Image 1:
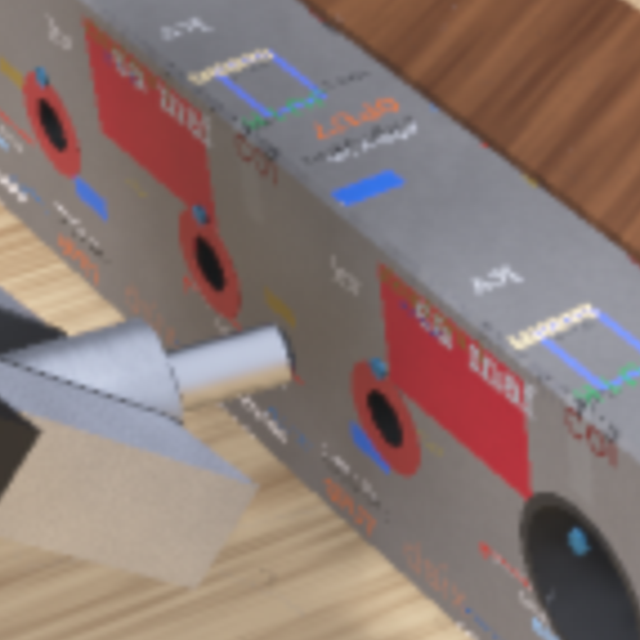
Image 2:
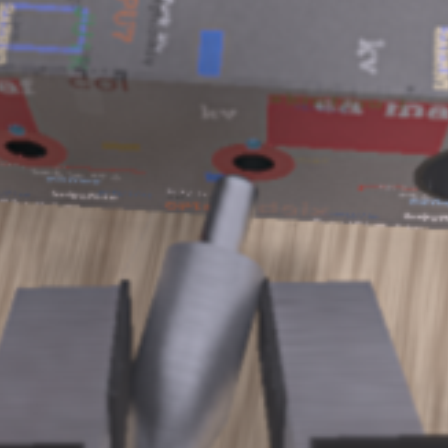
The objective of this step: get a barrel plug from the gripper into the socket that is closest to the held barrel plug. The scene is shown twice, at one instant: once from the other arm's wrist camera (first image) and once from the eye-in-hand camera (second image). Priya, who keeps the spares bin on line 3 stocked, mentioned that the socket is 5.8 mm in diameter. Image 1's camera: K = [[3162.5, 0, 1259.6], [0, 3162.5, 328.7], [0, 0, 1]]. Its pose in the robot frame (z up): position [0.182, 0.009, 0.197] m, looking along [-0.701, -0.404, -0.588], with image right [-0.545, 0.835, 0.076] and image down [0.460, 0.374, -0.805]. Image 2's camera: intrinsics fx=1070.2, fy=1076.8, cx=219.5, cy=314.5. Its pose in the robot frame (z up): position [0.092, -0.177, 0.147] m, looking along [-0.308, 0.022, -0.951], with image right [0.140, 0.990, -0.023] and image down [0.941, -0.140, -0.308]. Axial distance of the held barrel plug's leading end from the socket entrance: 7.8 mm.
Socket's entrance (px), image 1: (385, 418)
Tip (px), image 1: (287, 350)
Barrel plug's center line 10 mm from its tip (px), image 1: (172, 382)
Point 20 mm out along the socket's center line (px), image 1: (180, 508)
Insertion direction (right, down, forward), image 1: [0.71, -0.37, 0.60]
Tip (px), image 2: (238, 181)
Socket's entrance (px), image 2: (253, 162)
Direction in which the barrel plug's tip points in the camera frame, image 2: [0.25, -0.92, 0.30]
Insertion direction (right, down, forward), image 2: [0.08, -0.95, 0.31]
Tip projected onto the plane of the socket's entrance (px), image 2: (243, 124)
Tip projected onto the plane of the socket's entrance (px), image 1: (367, 317)
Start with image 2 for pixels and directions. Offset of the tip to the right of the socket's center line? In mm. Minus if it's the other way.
-1.7
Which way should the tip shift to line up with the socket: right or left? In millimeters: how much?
Right, 1.7 mm
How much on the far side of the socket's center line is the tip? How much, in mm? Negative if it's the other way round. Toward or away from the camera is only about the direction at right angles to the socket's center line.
-10.5
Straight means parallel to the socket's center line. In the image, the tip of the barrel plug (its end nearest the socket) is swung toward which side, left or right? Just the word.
right
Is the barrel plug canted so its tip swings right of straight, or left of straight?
Right
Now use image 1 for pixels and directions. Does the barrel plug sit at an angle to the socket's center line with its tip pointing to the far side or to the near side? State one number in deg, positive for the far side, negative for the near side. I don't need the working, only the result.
-7
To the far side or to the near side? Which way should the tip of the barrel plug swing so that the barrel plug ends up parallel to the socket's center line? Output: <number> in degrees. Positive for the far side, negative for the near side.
7
